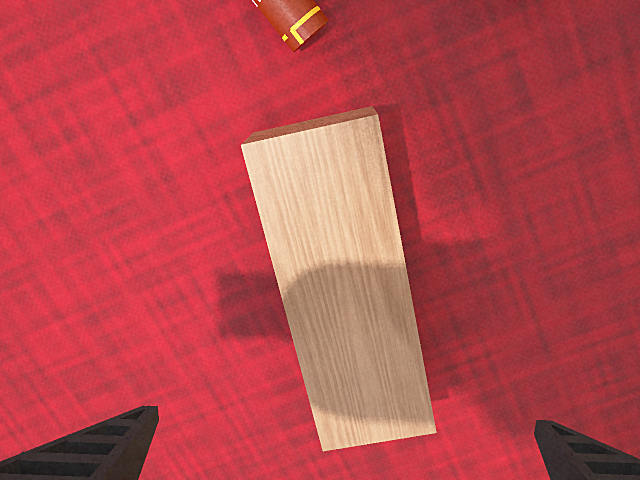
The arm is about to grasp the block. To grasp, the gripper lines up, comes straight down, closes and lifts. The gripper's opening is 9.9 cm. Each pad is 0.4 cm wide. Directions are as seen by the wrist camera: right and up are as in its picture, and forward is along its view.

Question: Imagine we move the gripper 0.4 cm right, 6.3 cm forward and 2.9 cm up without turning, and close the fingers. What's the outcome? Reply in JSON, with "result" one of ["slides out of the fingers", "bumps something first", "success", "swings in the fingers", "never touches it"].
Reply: {"result": "success"}

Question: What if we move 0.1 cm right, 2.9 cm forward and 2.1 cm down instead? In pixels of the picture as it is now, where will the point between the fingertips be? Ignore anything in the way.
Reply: [344, 457]

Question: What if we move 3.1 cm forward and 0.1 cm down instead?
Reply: [341, 391]
